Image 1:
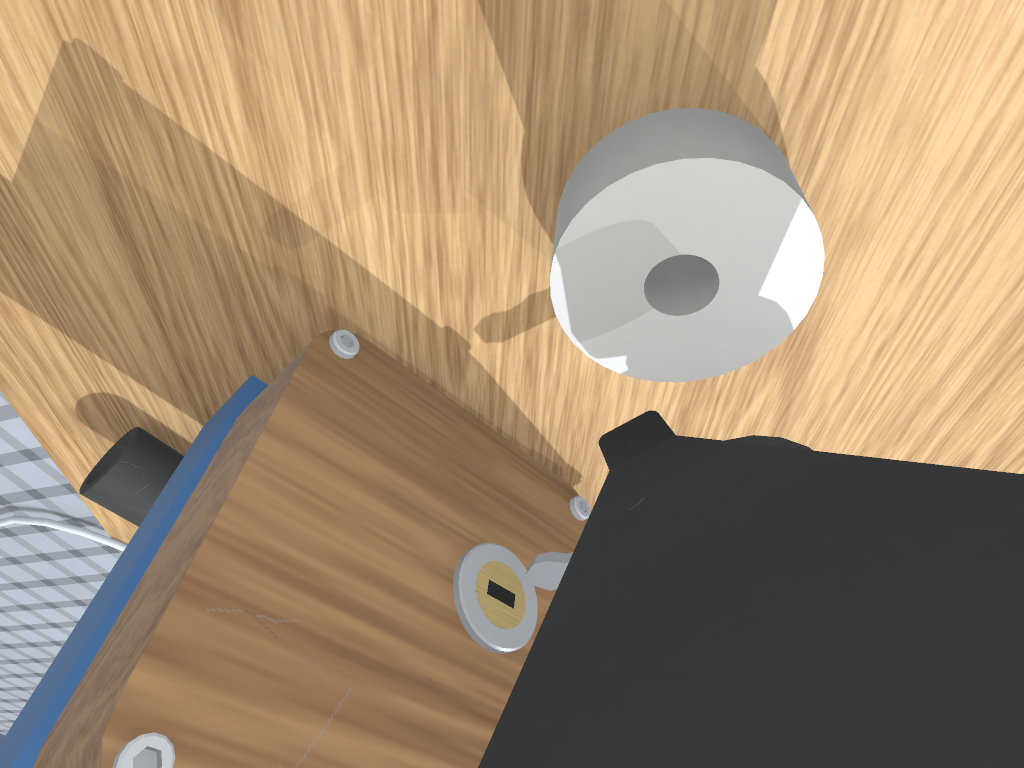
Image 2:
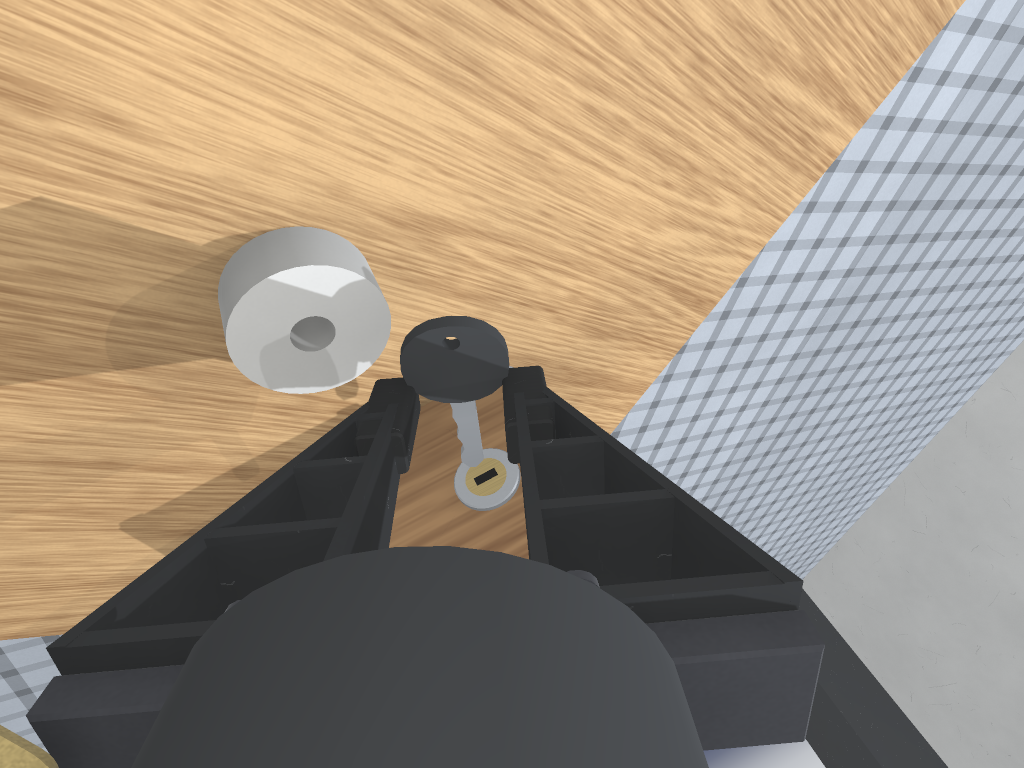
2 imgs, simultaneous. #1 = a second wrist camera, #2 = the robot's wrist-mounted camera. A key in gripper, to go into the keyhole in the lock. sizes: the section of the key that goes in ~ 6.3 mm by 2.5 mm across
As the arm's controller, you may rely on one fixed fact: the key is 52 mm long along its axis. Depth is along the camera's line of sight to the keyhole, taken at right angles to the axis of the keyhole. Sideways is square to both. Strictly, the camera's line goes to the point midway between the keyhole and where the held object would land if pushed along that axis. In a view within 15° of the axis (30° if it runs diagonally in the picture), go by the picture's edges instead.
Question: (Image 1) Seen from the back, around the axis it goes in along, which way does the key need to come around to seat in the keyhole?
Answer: Counterclockwise
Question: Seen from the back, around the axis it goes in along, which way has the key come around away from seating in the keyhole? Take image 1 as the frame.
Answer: Clockwise
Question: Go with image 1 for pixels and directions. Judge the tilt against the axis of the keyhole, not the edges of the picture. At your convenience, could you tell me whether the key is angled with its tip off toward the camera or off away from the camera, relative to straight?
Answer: Toward
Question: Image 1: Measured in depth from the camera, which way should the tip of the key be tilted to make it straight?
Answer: Away from the camera
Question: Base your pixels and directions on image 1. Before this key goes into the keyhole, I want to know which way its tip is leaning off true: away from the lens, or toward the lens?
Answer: Toward the lens
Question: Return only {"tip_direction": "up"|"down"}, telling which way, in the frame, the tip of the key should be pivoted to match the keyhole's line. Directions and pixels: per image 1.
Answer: {"tip_direction": "down"}
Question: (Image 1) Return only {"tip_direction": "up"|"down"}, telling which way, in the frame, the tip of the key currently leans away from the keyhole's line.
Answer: {"tip_direction": "up"}
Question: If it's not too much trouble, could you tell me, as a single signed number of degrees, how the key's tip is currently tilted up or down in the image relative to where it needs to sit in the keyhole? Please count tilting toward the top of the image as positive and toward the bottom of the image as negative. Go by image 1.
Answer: +7°
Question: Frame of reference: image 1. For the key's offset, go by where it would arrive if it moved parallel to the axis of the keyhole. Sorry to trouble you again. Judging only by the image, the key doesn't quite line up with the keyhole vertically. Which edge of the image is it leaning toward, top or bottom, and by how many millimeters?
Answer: Top, 1.1 mm
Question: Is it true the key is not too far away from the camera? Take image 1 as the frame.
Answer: Yes
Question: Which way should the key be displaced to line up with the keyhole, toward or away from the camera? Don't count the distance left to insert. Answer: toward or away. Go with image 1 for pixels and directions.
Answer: away
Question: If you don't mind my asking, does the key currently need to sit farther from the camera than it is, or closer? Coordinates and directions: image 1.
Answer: farther
